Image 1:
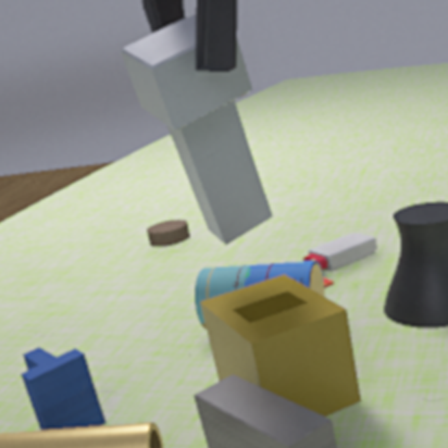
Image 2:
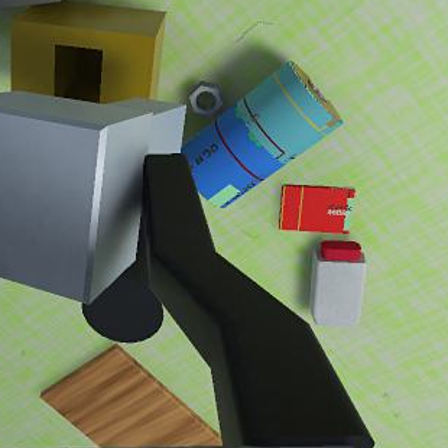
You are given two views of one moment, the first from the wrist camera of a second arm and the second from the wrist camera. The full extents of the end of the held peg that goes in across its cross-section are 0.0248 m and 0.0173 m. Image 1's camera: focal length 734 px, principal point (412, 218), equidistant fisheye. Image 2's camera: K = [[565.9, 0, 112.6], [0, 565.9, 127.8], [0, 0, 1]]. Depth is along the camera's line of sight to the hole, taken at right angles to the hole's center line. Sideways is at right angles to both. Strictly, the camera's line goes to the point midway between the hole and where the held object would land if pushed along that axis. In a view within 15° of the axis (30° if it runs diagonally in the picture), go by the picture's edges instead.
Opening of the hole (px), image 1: (269, 306)
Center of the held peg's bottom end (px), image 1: (240, 223)
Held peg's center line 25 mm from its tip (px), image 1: (223, 176)
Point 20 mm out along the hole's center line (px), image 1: (260, 260)
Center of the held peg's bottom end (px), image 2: (157, 137)
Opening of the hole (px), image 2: (77, 79)
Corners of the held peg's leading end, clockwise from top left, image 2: (137, 97), (186, 104), (177, 177), (129, 168)
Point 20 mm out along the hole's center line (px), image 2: (64, 98)
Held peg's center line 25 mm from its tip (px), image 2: (131, 148)
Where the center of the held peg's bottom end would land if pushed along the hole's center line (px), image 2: (164, 108)
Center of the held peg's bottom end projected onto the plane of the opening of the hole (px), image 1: (251, 279)

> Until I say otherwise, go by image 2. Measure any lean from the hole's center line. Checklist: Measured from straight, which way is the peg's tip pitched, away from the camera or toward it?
The tip is pitched 9° away from the camera.

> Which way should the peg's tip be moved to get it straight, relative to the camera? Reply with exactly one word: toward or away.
toward

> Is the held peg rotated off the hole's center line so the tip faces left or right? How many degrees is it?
18 deg right

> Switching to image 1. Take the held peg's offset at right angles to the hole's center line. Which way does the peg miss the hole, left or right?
left

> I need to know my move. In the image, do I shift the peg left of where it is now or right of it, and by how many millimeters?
Right of it, 5.6 mm
